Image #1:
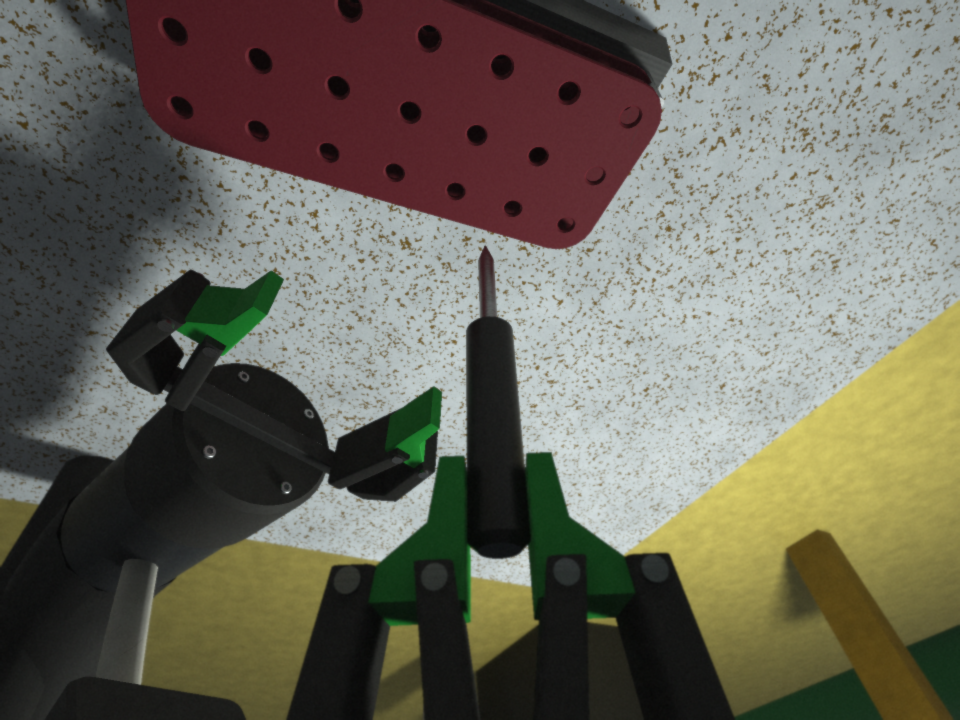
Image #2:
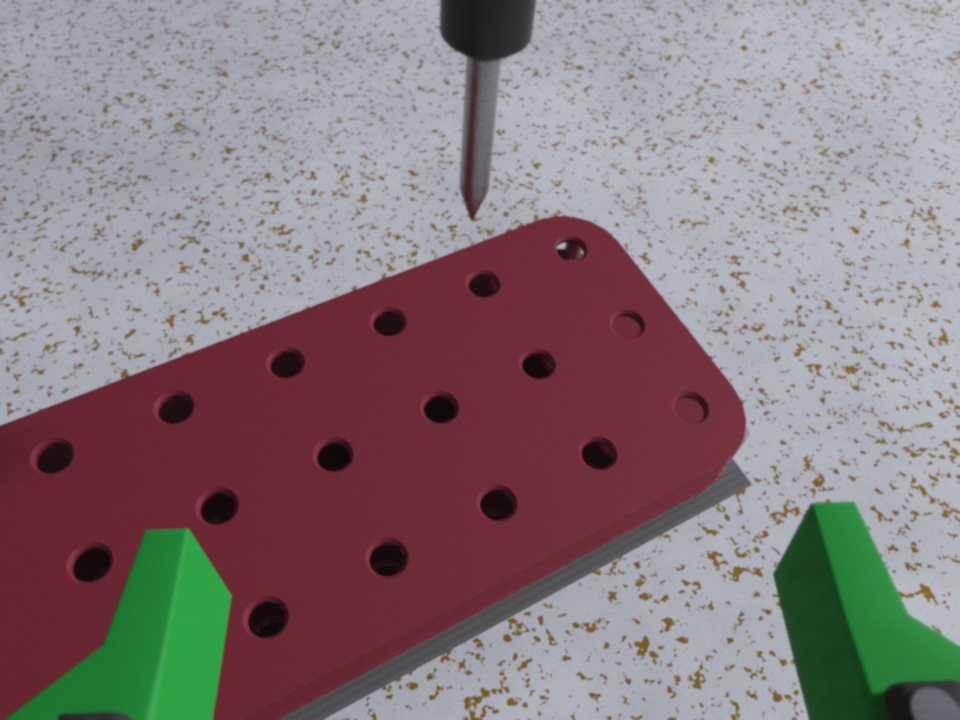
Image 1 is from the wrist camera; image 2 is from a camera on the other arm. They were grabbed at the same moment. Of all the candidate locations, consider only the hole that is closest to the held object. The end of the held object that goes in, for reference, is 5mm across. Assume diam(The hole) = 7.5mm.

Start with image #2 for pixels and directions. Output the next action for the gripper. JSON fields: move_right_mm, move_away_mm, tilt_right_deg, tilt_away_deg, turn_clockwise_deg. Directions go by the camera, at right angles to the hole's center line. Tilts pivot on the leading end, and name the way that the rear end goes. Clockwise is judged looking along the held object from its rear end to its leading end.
{"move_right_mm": -2.0, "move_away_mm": -0.8, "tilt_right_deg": 2, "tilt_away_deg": -2, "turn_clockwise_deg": 0}

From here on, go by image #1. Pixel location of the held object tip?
(485, 246)

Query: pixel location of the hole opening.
(476, 135)

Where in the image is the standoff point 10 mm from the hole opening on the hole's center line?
(476, 148)

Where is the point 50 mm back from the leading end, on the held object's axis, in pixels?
(491, 368)

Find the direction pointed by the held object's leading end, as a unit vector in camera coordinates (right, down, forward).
[-0.03, -0.77, 0.64]

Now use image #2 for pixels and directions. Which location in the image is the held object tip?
(471, 218)

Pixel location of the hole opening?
(439, 407)

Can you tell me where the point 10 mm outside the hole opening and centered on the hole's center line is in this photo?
(442, 385)

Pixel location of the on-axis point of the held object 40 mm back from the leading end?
(487, 14)

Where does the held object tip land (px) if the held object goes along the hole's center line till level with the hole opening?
(448, 405)

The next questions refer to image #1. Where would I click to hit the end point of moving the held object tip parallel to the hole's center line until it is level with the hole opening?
(480, 138)
